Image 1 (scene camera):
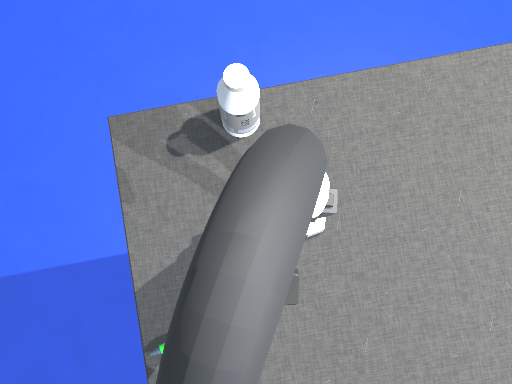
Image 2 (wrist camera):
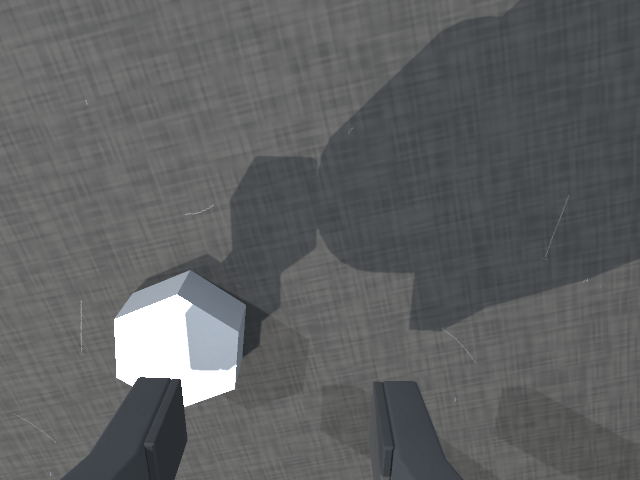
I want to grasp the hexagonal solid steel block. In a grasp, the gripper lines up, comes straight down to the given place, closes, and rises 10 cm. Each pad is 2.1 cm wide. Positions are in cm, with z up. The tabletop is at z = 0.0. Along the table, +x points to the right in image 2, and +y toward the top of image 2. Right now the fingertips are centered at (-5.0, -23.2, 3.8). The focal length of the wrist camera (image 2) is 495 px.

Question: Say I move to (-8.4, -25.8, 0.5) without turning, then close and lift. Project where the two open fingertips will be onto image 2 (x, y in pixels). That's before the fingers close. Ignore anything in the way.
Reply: (120, 404) and (263, 406)

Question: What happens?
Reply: A finger catches its edge, and pushes it aside.
